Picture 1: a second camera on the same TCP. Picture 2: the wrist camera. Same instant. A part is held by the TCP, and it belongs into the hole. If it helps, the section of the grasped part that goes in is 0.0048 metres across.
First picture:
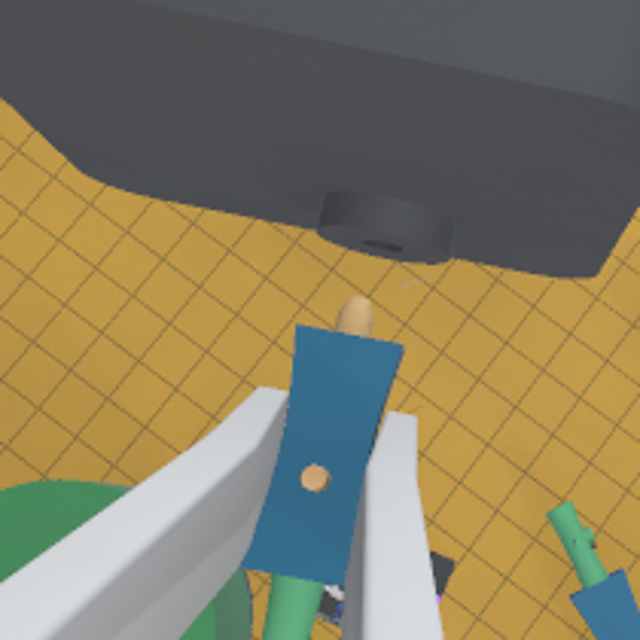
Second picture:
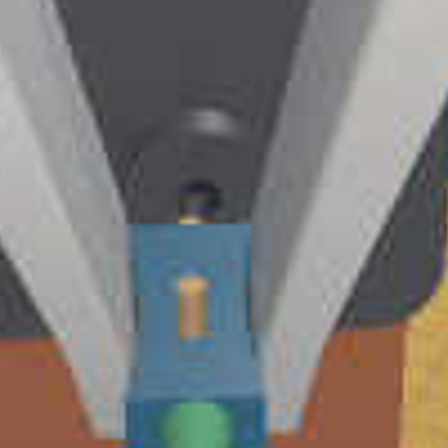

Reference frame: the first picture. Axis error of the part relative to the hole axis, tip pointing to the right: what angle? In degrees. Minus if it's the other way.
0
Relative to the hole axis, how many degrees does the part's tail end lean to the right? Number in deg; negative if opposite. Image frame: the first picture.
0
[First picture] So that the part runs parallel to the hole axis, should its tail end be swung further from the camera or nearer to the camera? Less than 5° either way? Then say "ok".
ok
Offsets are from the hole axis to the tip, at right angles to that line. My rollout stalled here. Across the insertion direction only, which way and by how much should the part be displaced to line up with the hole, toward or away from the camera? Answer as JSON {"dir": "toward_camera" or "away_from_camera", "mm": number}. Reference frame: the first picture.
{"dir": "away_from_camera", "mm": 1.4}
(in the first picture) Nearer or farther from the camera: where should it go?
farther
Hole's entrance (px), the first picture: [383, 245]
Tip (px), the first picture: [360, 298]
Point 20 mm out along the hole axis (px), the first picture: [351, 391]
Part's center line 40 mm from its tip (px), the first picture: [293, 604]
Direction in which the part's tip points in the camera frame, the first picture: [0.18, -0.96, 0.20]
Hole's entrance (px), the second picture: [199, 199]
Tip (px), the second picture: [188, 225]
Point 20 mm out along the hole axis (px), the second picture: [203, 297]
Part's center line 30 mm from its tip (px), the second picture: [194, 386]
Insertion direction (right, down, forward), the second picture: [-0.01, -0.62, 0.78]
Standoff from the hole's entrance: 7.9 mm
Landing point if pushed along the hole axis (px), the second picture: [187, 188]
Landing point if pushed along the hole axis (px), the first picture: [372, 241]
